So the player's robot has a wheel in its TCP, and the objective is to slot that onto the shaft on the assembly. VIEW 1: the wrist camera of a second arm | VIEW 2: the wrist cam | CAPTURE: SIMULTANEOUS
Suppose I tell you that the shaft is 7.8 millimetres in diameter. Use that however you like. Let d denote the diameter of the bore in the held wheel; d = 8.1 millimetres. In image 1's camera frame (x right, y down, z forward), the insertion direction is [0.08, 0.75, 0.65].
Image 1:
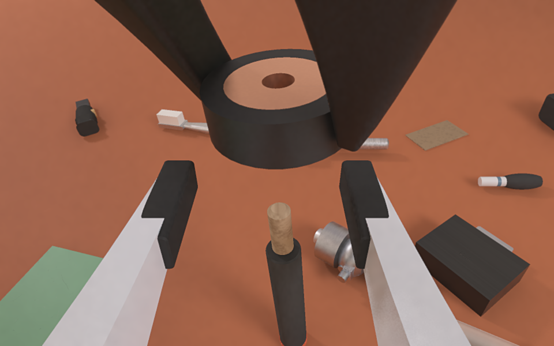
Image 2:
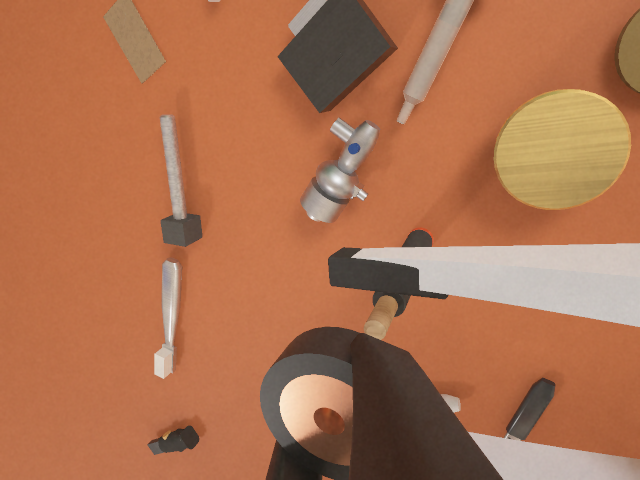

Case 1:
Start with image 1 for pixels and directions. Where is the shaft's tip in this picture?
[278, 207]
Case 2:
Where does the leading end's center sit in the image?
[282, 124]
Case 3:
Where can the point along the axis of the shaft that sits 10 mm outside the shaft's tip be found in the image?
[275, 185]
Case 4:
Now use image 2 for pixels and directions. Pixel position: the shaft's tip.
[373, 332]
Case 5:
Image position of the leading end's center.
[345, 387]
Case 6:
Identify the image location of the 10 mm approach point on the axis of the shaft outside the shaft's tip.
[365, 349]
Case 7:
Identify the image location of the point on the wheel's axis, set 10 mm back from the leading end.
[332, 413]
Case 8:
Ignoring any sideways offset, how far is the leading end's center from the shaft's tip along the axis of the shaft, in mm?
33.1 mm
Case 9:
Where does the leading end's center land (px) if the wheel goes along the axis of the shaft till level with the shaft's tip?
[378, 324]
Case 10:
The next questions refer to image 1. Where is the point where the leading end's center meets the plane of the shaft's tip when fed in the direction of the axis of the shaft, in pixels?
[289, 211]
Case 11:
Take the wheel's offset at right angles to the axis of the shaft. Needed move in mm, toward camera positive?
-2.0 mm
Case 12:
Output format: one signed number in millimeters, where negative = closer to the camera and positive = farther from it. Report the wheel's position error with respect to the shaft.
-2.0
